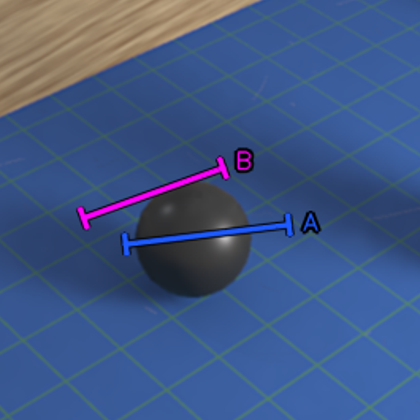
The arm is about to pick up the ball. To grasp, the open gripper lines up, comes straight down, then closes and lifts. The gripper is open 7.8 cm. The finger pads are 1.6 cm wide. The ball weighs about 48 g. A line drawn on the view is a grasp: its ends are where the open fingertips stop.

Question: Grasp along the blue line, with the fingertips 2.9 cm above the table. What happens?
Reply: It's held firmly, and lifts cleanly.
